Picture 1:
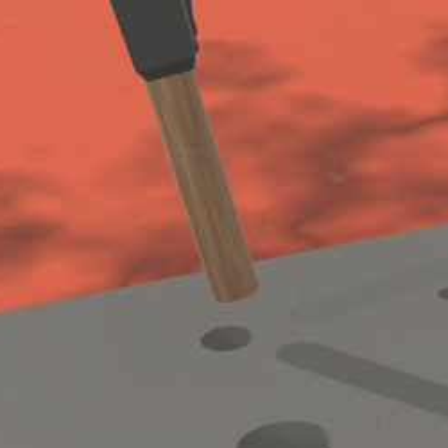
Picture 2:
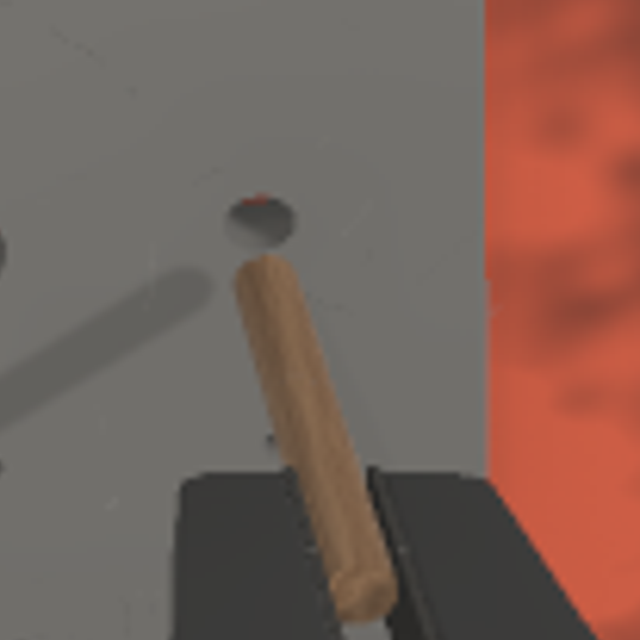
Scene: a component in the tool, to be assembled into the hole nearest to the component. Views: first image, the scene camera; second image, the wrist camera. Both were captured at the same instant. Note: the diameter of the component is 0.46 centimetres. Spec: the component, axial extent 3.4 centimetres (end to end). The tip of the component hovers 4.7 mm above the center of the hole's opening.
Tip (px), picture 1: [236, 291]
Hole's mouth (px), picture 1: [227, 338]
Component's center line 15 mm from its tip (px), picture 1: [190, 144]
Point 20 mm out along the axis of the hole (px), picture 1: [201, 143]
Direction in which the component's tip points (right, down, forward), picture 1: [0.24, 0.83, 0.50]
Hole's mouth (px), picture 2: [259, 224]
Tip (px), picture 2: [265, 283]
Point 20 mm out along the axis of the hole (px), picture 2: [279, 422]
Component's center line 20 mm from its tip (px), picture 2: [316, 450]
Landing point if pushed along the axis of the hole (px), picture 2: [260, 239]
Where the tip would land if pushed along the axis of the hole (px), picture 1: [241, 335]
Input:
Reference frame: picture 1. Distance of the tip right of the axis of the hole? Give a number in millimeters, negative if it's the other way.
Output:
1.4
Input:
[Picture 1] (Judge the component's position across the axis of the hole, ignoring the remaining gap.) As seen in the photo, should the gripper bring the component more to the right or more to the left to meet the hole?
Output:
It should bring it more to the left.
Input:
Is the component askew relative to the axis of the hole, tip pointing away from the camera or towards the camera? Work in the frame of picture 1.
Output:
Towards
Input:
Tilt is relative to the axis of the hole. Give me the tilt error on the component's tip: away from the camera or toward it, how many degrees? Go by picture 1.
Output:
Toward the camera, 4.6°
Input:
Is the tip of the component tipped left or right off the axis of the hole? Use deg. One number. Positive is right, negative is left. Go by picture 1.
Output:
9.4
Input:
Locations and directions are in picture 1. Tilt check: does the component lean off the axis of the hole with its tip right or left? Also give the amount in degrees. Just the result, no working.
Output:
9.4° right
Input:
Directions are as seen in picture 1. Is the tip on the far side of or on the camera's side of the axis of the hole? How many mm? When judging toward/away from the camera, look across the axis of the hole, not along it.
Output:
0.2 mm to the far side
